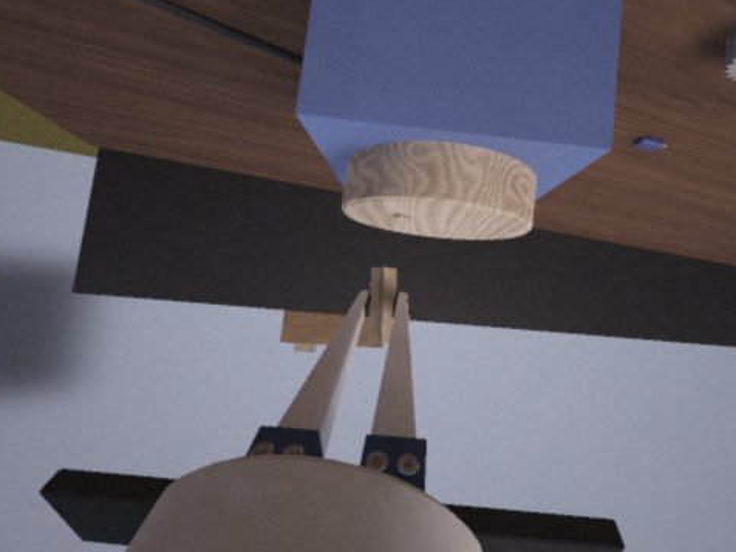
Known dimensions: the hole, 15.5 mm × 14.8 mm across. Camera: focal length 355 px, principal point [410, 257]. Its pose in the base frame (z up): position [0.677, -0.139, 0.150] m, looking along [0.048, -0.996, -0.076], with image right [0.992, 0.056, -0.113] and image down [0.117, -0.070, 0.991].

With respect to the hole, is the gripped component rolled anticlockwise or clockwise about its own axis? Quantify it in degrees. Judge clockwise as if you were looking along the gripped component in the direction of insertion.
Can't tell exactly from this view: probably between 10° clockwise and 19° anticlockwise. A closer look or another angle would help.
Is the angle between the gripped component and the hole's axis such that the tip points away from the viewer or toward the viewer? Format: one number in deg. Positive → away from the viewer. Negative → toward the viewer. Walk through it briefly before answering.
If it were straight, the gripped component would be seen about 88° from end-on
It's seen about 83° from end-on
Its rear end leans 88 - 83 = 5° toward the viewer, so its tip points away from the viewer
Answer: 5
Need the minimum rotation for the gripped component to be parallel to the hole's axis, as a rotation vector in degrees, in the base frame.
[4, -5, 0]
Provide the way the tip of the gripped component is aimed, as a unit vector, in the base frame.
[-0.08, -0.08, -0.99]
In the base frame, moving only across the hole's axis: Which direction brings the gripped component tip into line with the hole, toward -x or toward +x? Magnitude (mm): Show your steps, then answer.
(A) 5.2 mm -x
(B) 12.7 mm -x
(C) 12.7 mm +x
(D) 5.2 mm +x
Move to the right ≈ 5.2 mm, along [1.00, -0.01, 0.00]
Move away from the viewer ≈ 1.6 mm, along [-0.01, -1.00, 0.00]
x: 5.2 × 1.0 + 1.6 × -0.01 = 5.2 mm
Answer: D
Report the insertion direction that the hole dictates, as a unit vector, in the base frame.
[0.00, 0.00, -1.00]
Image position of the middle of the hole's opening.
[400, 215]
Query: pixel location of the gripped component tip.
[383, 268]
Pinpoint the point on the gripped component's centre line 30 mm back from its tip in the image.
[381, 330]
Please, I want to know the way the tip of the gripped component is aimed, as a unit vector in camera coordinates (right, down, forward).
[0.03, -0.99, 0.15]
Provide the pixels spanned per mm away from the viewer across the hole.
0.4
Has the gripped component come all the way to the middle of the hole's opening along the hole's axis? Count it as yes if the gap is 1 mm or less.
no
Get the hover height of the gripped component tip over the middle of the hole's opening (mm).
27.2 mm
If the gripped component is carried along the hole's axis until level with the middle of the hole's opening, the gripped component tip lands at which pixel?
[390, 214]
